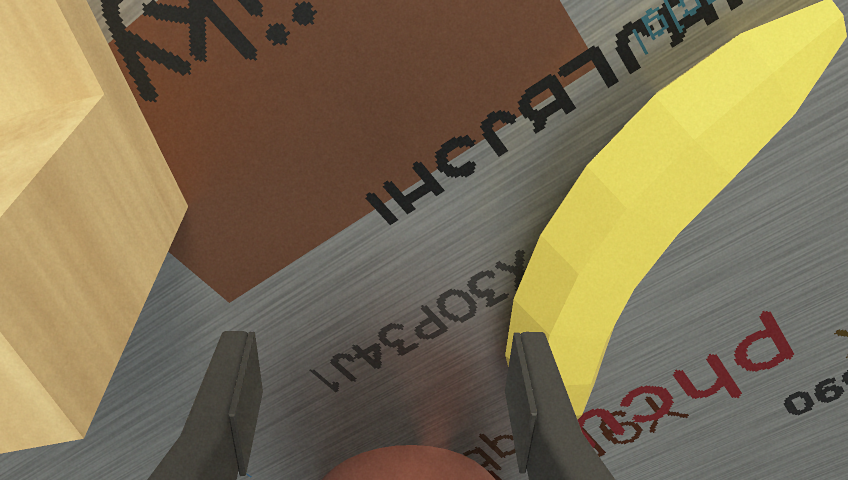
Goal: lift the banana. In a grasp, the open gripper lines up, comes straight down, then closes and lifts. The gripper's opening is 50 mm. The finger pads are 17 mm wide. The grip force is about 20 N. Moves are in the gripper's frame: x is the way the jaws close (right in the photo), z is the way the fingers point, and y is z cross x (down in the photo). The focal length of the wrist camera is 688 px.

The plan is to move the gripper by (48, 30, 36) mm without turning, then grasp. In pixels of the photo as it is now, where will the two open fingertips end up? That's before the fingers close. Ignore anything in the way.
(472, 344) and (653, 345)

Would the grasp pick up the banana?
Yes.
